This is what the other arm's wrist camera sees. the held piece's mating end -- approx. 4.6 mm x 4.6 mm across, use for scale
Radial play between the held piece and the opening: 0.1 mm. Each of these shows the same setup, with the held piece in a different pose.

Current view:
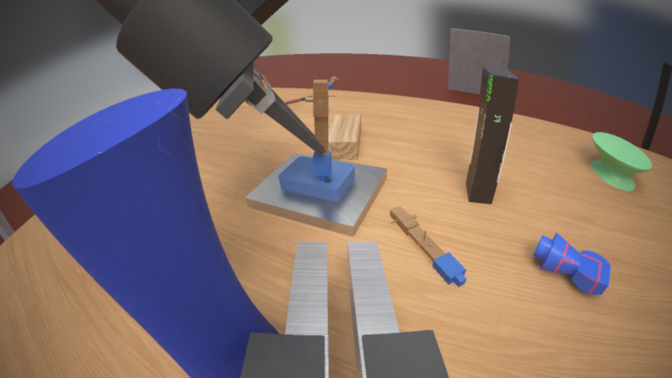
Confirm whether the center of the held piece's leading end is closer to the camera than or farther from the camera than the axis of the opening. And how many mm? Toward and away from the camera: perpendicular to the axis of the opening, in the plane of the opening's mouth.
2.6 mm farther
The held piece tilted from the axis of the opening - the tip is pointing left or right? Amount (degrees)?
4.0° left
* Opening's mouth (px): (328, 180)

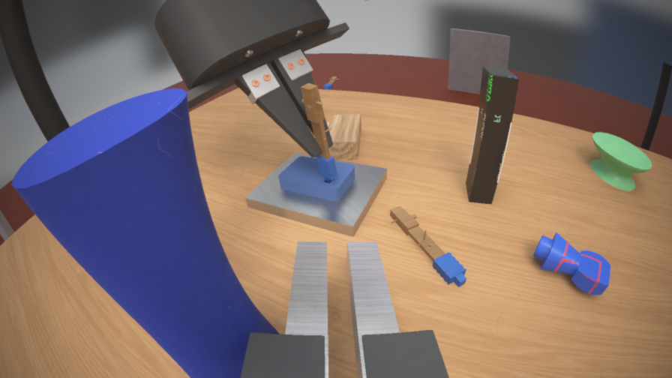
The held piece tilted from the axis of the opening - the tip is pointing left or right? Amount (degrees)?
5.2° right
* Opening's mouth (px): (328, 180)

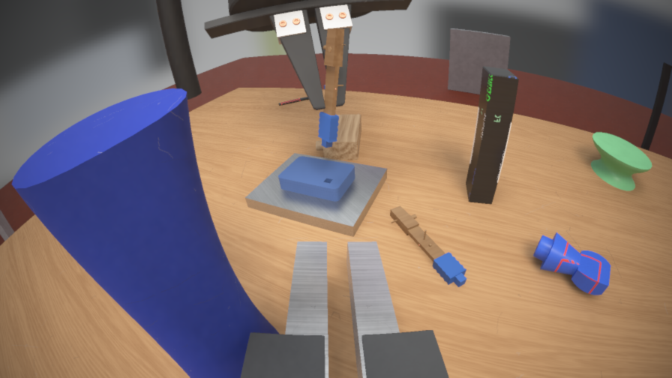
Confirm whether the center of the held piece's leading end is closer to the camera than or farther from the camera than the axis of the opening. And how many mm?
8.4 mm closer
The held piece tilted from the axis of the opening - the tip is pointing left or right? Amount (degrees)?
9.3° left
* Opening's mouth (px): (328, 180)

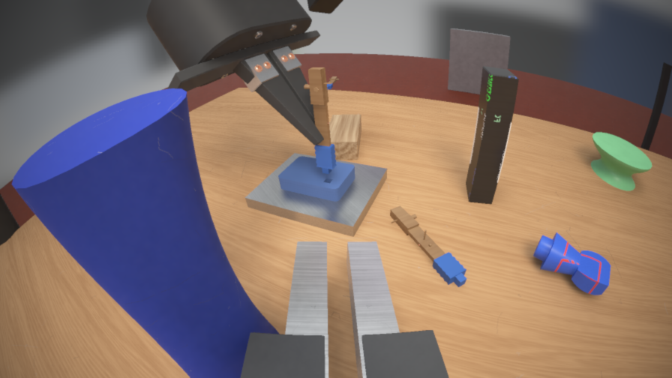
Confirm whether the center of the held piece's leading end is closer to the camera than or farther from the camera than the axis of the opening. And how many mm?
0.0 mm
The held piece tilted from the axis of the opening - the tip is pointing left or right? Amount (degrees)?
0.0°
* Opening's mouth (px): (328, 180)
